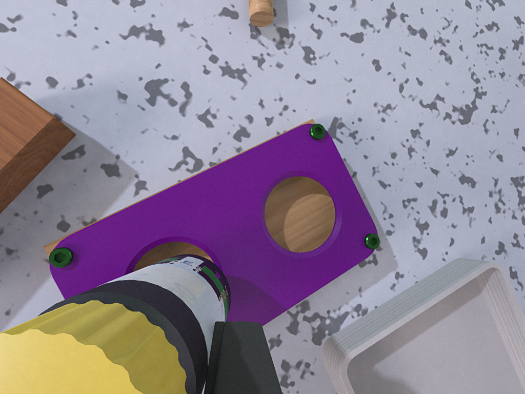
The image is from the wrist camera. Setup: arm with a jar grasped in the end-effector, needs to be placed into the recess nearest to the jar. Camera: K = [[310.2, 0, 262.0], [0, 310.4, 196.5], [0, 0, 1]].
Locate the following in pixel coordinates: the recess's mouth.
(175, 285)
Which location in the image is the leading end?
(188, 297)
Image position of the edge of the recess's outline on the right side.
(219, 283)
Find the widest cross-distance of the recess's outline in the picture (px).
93 px
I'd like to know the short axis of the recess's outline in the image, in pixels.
86 px
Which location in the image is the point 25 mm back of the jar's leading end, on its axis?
(165, 321)
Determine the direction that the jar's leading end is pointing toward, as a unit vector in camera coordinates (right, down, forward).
[-0.01, 0.08, 1.00]
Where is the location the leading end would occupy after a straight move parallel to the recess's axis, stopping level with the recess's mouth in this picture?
(187, 290)
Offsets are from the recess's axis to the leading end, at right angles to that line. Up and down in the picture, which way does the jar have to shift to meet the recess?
Up
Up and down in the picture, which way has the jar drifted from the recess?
Down
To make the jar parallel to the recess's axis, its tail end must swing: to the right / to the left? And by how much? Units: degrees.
right, 14 deg
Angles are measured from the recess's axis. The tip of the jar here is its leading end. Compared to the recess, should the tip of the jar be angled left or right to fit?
Left.
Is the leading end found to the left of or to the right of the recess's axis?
right
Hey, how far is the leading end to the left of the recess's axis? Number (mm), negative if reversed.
-4.4
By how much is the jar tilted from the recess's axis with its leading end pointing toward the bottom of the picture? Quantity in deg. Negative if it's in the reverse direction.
0
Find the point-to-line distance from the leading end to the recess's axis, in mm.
4.7 mm
